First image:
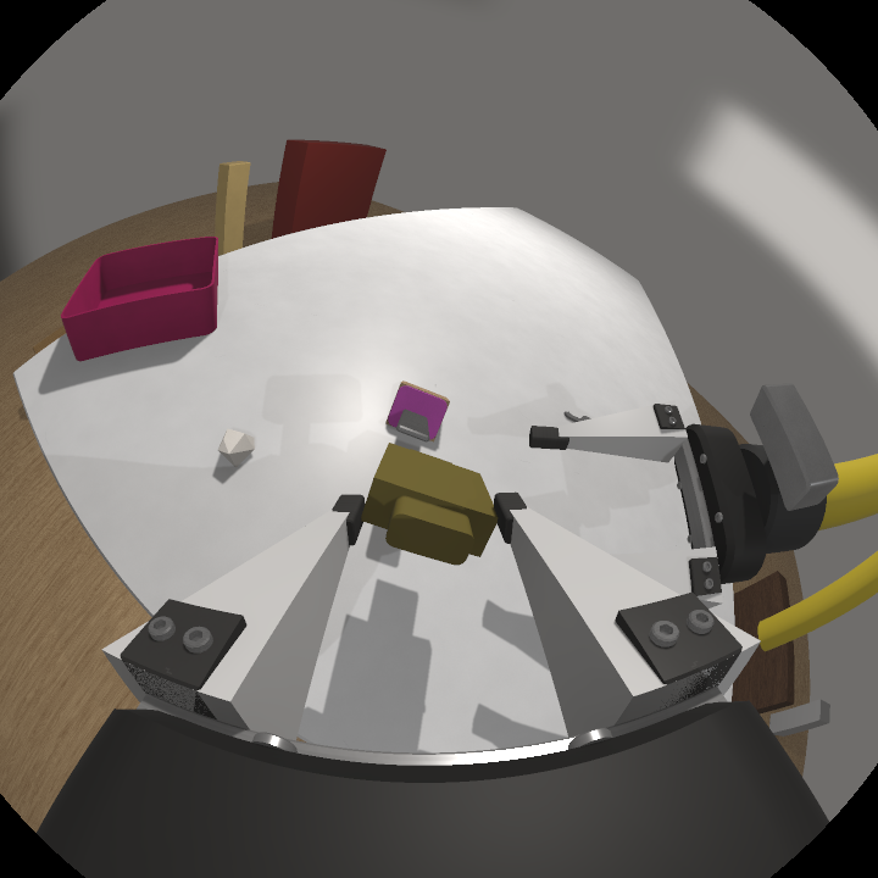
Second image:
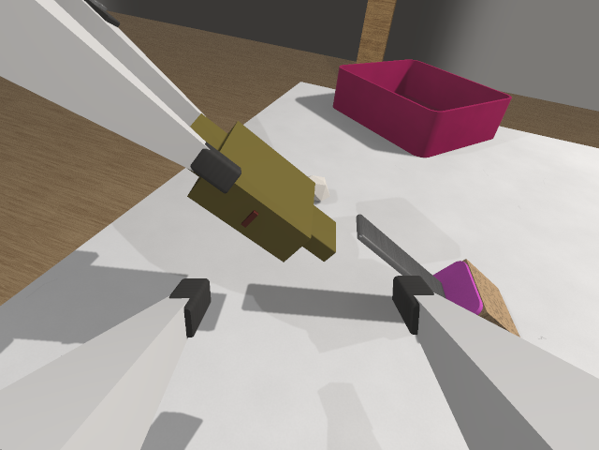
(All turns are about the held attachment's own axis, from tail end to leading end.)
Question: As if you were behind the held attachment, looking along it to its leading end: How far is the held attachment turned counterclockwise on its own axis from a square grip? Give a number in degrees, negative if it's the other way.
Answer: -20

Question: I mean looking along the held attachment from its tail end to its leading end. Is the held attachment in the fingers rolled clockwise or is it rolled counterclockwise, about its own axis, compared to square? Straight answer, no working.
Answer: Clockwise

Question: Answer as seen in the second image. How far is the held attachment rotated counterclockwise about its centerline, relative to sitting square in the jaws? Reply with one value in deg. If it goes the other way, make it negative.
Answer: -20

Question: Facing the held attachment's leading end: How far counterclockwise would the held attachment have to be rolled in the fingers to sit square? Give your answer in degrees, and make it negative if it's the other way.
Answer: -20
